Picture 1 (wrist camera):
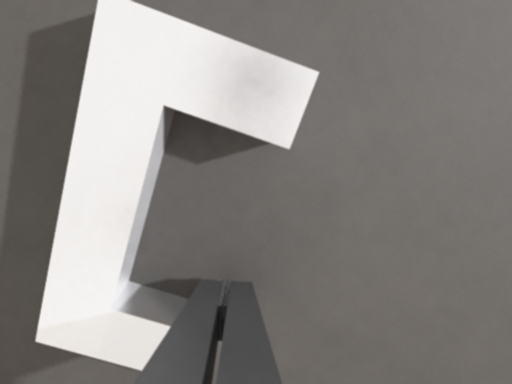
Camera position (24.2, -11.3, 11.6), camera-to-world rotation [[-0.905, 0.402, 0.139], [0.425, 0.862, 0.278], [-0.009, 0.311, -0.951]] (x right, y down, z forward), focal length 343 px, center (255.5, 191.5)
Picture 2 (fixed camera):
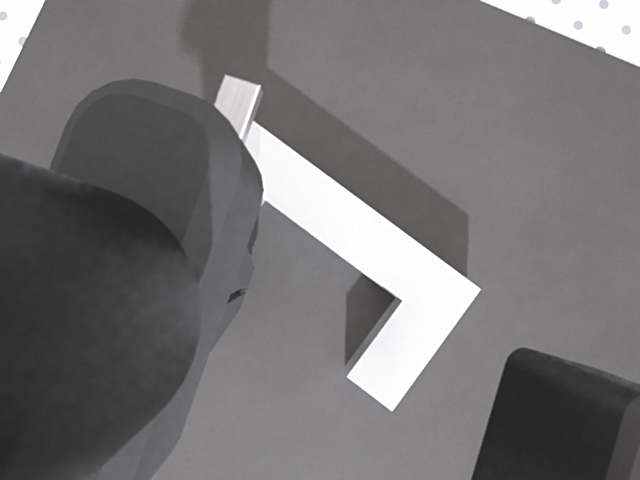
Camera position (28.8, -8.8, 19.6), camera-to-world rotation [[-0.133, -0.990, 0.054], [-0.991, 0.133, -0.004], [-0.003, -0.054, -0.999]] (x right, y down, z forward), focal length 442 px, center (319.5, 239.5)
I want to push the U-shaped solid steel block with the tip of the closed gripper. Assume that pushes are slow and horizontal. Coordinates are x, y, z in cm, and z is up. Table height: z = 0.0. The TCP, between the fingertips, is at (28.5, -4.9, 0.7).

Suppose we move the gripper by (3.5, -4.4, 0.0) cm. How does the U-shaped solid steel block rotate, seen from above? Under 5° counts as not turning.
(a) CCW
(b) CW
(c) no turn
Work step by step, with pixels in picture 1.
The push goes from (226, 296) to (78, 234).
In picture 1, it goes mostly left.
The center of mass is at (145, 207).
The push's line passes below the center of mass.
Pushing left, below the center of mass, turns it clockwise.
Answer: b
